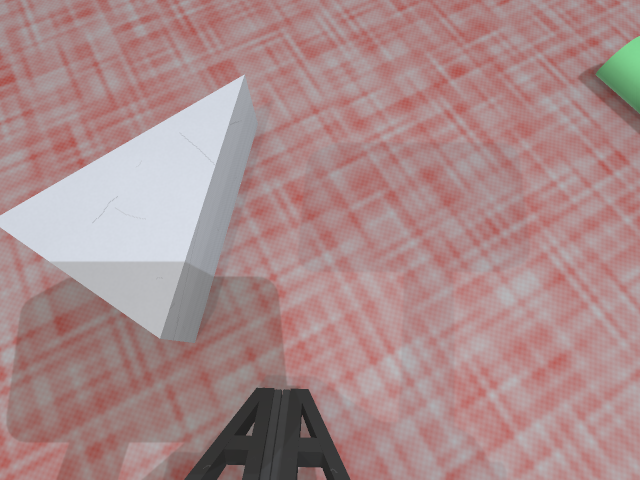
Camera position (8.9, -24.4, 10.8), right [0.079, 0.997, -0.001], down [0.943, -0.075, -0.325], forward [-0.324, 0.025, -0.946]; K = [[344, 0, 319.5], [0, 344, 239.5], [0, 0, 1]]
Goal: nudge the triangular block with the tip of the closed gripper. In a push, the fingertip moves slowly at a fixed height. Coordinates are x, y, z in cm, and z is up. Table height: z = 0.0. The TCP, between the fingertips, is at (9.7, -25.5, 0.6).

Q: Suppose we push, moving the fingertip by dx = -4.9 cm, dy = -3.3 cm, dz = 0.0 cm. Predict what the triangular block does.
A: It slides, and turns clockwise by about 30° (seen from above).

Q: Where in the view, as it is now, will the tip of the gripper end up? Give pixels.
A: (170, 234)

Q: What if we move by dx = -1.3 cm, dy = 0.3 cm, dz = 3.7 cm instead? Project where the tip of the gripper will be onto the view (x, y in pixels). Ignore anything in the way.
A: (274, 336)

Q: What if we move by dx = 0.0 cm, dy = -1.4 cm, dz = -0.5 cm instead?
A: (236, 396)

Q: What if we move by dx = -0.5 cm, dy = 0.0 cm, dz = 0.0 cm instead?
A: (282, 375)
